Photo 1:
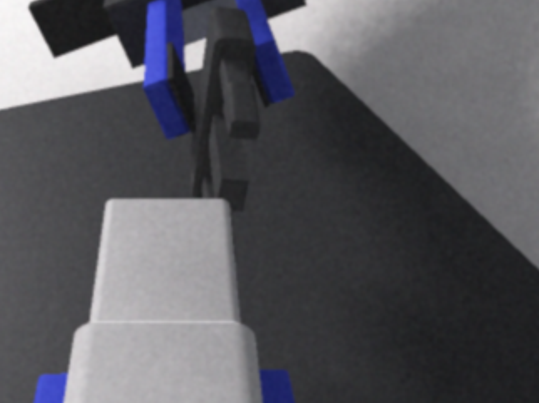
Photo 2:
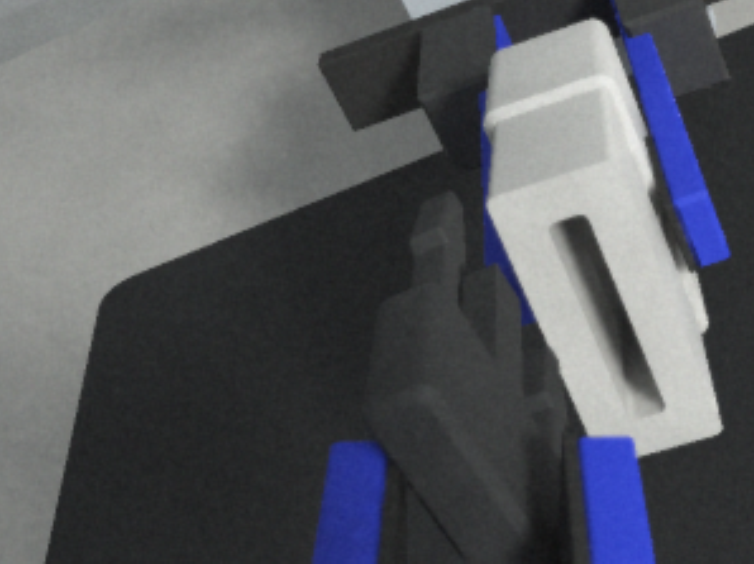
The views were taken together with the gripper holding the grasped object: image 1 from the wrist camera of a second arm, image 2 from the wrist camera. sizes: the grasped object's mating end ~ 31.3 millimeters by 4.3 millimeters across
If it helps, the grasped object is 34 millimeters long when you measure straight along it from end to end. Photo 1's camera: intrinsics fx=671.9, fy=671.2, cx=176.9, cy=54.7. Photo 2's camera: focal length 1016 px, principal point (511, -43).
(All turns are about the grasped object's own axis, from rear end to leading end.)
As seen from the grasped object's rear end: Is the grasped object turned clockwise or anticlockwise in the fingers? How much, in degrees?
28° anticlockwise
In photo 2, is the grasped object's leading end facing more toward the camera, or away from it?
Away
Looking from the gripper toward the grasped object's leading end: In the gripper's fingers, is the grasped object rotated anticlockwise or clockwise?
Anticlockwise
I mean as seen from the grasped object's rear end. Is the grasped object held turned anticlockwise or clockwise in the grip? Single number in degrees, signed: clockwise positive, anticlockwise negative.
-28
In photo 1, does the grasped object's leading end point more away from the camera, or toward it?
Toward
